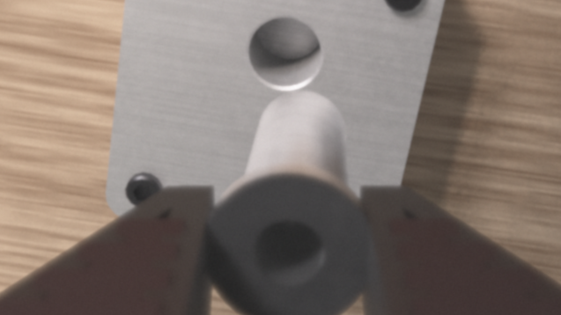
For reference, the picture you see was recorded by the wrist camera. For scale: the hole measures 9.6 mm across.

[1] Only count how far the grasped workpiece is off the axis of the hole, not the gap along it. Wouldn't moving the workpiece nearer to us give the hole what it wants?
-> Yes
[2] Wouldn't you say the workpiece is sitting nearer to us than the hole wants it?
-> No
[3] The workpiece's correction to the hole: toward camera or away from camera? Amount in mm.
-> Toward camera, 1 mm.
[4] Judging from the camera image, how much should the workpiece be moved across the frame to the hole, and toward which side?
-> 4 mm toward the left
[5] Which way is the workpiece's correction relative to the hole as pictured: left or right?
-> Left
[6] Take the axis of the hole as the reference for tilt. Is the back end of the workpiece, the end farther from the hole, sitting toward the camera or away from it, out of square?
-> Toward the camera
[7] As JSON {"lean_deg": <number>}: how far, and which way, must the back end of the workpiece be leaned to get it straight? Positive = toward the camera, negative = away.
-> {"lean_deg": -7}
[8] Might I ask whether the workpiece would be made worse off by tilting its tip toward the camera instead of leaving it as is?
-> No
